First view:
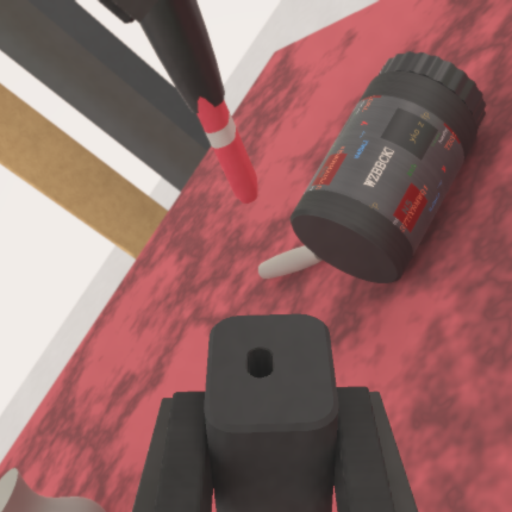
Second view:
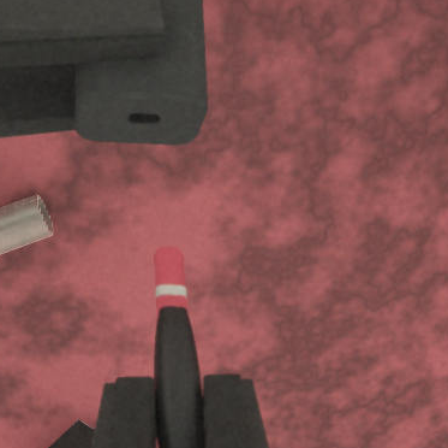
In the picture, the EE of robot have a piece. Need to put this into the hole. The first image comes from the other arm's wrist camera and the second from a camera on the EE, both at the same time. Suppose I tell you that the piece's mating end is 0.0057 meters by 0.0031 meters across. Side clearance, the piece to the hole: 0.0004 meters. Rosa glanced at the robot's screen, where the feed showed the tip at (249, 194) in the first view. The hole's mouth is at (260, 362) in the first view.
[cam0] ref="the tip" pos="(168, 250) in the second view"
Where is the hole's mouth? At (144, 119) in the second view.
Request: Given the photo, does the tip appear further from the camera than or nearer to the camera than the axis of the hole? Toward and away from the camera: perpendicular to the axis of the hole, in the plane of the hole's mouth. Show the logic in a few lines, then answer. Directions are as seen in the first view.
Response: The first view: tip at (249, 194), hole at (260, 362)
The second view: tip at (168, 250), hole at (144, 119)
Let g be the gap along the axis, d the offset away from the first view's camera, and s the offset to the right in the first view
s ≈ -0.4 mm
In the first view it looks 22.3 mm out along the axis: 0.72 g + 0.69 d = 22.3
In the second view it looks 3.9 mm across the axis (right is positive): 1.0 d - 0.1 s = 3.9
Solving: g = 27.3 mm, d = 3.9 mm
So: further

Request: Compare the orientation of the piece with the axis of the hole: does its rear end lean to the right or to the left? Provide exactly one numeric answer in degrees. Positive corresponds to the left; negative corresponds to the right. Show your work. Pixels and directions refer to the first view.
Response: Tip at (249, 194)
20 mm back along its center line: (187, 53)
If it were straight, that would be at (243, 41)
The difference has a component of 56.6 px to the left
At about 8.72 px/mm, that's 56.6 / 8.72 = 6.5 mm
Its rear end leans asin(6.5 / 20) = 19° that way, so its tip points to the right
So: +19

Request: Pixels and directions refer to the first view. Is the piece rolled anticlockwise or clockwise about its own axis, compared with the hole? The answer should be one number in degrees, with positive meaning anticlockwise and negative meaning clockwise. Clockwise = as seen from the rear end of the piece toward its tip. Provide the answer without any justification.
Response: -2

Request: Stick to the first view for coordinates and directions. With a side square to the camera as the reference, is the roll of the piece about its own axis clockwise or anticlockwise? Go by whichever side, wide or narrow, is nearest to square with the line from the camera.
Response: clockwise

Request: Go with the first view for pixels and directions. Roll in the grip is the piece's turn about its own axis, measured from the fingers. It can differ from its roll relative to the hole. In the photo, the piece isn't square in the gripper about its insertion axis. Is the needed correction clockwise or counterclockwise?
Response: Counterclockwise

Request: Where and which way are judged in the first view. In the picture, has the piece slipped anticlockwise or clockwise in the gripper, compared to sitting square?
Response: clockwise
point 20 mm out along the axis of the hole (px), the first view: (255, 255)
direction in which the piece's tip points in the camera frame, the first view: [0.33, 0.70, 0.64]
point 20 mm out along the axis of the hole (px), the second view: (146, 214)
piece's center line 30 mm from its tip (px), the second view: (178, 395)
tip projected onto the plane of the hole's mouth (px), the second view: (163, 118)
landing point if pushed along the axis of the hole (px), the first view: (256, 345)
